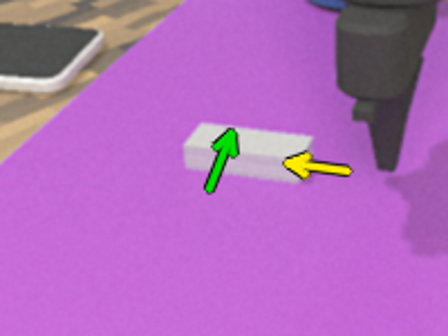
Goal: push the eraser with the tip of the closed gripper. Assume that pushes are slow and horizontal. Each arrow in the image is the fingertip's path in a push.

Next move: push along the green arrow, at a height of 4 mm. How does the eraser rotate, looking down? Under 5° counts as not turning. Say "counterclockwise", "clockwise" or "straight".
clockwise
